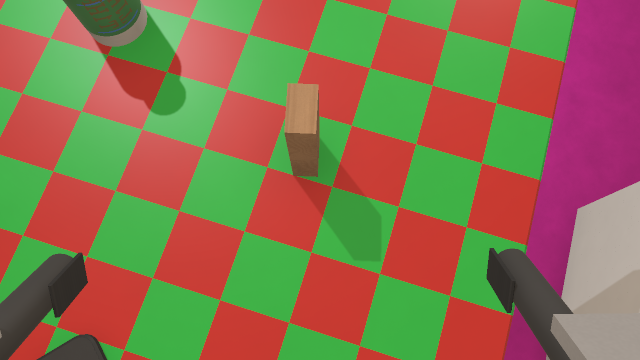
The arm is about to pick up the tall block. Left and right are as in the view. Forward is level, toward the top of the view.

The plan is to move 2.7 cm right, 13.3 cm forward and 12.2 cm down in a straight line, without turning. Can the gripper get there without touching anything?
Yes
